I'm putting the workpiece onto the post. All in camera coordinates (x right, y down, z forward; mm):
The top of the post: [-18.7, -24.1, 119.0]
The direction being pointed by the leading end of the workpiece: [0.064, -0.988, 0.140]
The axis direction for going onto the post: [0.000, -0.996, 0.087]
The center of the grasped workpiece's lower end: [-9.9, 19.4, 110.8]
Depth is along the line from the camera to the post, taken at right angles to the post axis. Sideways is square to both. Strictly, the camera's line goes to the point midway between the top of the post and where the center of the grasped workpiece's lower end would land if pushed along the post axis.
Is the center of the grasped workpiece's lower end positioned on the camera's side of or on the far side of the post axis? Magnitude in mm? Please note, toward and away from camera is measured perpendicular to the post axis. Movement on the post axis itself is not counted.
camera's side, 5.5 mm
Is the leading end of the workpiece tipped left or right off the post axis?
right
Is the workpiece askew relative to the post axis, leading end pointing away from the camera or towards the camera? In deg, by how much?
away, 3 deg
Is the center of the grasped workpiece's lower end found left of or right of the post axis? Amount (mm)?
right, 8.2 mm
